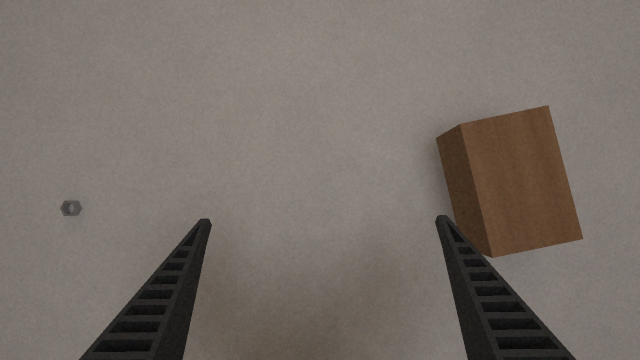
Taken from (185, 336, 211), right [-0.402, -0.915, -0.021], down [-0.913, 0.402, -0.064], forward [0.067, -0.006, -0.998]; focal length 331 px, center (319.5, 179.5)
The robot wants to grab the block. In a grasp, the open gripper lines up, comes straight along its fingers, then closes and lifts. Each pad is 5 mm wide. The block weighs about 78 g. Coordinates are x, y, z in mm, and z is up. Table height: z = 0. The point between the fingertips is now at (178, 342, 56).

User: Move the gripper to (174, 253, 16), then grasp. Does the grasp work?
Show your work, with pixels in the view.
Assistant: Open fingertips: (374, 163) and (554, 160)
Their height above the table: 16 mm
Way in: clear.
The fingers overlap it by 38 mm from their tips.
Width at the pads: 46 mm
Once gripped, the pads press on it head-on.
Weight: about 78 g
Center of mass: (501, 182)
The pads can hold that.
Answer: Yes

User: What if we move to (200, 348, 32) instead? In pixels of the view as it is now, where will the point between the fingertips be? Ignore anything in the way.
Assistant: (296, 186)
